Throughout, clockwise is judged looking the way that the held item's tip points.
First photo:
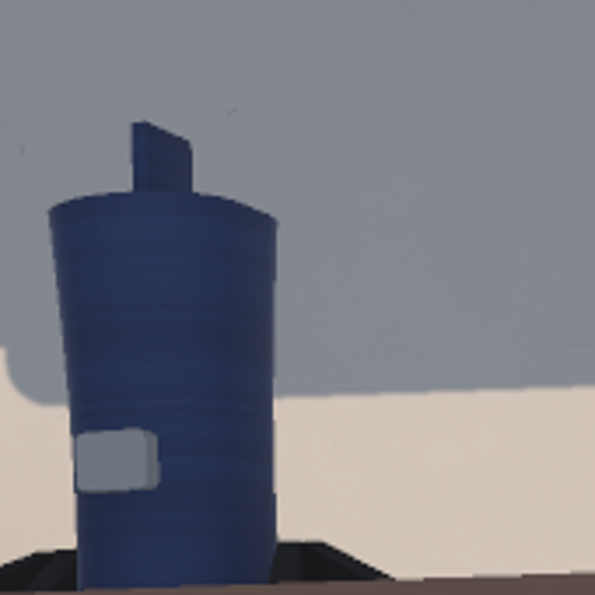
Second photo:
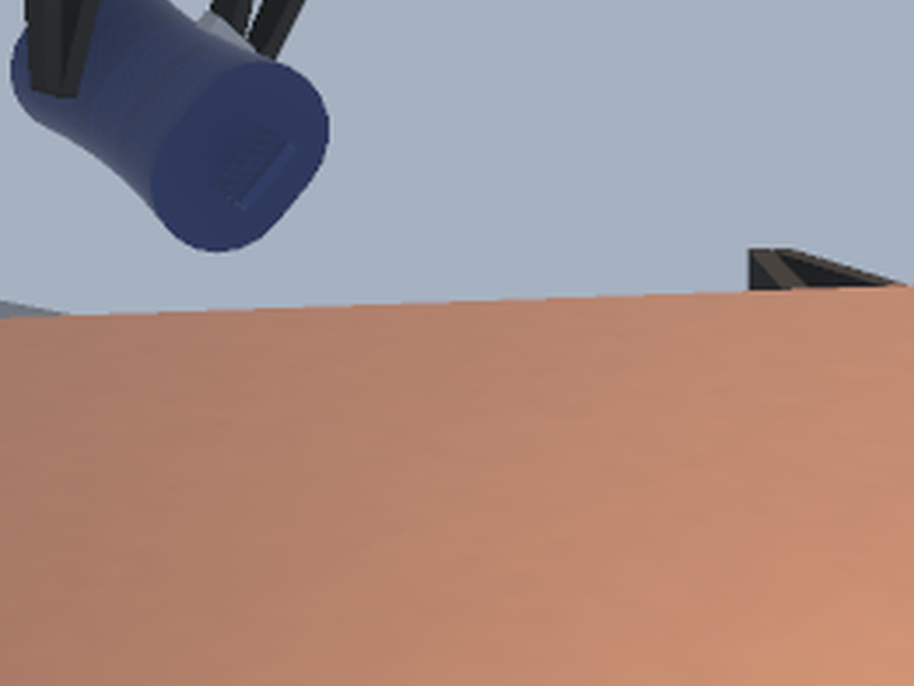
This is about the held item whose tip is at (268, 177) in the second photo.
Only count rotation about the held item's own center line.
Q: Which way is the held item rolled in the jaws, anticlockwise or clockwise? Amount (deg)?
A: Anticlockwise, 23 degrees

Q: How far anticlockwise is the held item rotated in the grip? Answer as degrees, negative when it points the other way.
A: 23
